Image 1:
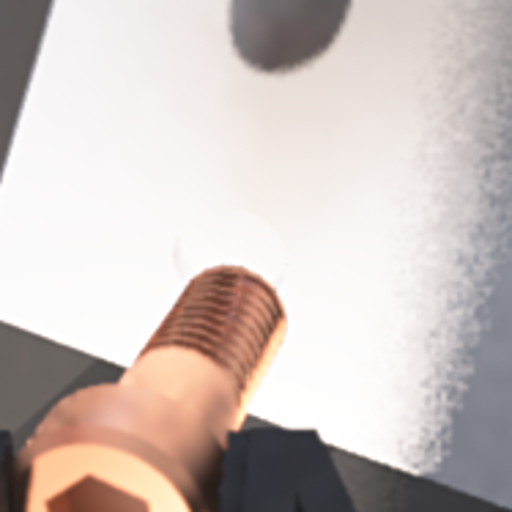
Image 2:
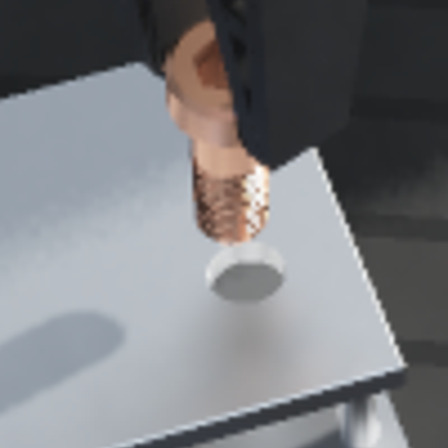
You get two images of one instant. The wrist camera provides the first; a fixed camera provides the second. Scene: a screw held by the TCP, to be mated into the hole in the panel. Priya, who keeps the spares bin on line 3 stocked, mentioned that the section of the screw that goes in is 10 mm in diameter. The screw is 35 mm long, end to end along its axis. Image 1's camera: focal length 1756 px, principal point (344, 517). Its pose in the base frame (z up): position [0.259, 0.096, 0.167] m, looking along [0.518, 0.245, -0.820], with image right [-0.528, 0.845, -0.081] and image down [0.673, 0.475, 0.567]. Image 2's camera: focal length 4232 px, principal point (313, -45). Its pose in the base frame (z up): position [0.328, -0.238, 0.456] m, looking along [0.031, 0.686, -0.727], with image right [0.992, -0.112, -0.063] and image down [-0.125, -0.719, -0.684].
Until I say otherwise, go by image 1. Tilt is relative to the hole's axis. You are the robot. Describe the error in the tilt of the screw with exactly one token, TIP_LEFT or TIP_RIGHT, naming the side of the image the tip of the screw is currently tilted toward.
TIP_RIGHT
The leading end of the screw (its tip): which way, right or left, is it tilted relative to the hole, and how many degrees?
Right, 8°
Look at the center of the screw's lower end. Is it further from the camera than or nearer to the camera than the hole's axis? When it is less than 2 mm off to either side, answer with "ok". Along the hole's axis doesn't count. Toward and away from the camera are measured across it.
ok
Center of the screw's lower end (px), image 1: (235, 314)
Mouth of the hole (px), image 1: (229, 260)
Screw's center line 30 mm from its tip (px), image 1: (123, 495)
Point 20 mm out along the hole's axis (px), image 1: (196, 369)
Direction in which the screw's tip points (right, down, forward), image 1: [0.22, -0.53, 0.82]
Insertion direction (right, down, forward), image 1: [0.08, -0.57, 0.82]
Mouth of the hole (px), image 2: (246, 272)
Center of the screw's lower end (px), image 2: (231, 213)
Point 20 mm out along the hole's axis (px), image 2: (234, 174)
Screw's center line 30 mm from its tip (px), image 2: (227, 84)
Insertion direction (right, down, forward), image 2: [0.06, 0.68, 0.73]
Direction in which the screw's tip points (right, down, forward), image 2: [0.00, 0.59, 0.81]
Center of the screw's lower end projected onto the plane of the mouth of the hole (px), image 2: (237, 264)
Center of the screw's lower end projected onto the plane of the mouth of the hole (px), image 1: (250, 260)
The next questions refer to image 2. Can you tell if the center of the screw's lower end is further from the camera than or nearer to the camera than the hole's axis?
Further
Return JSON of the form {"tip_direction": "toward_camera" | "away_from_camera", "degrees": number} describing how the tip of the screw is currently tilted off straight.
{"tip_direction": "away_from_camera", "degrees": 8}
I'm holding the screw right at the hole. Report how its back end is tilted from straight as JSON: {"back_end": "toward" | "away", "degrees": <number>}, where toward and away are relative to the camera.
{"back_end": "toward", "degrees": 8}
